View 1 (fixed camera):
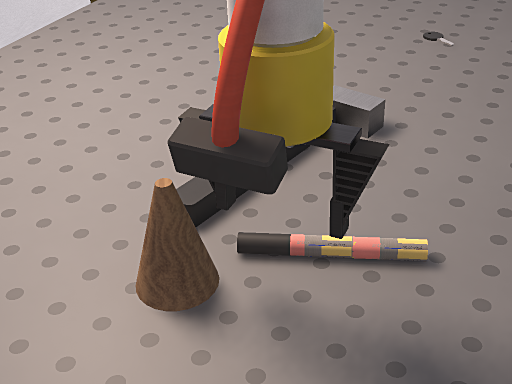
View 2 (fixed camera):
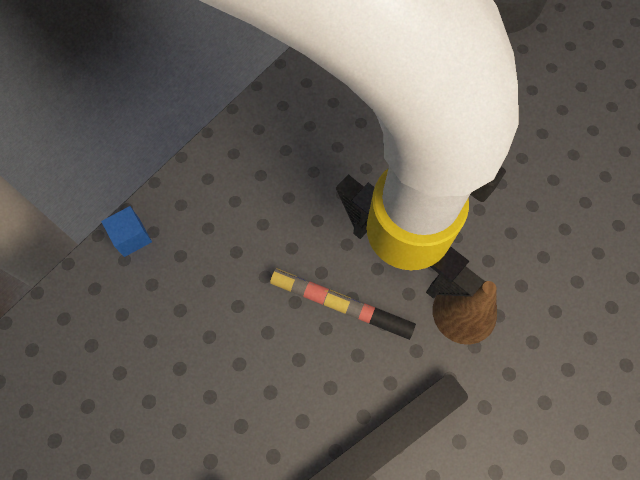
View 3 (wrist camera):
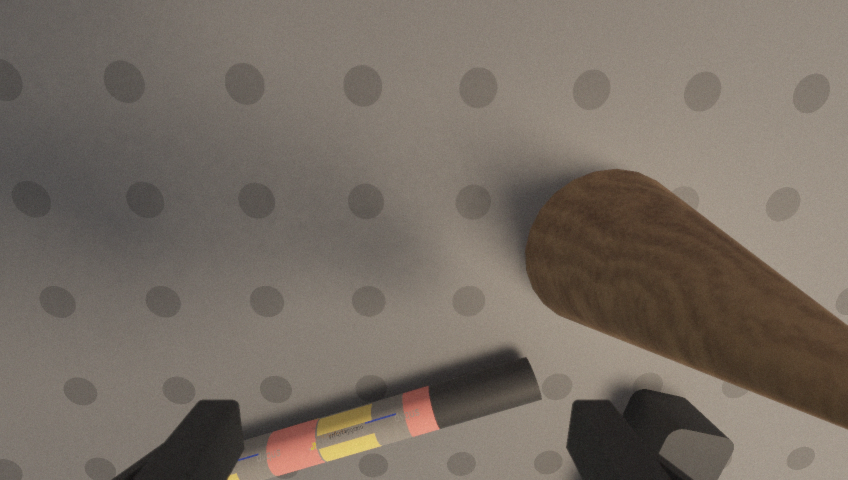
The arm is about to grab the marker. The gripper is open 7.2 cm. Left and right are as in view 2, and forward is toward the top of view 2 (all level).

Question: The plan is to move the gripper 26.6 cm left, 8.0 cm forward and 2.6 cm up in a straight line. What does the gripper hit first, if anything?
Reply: Nothing
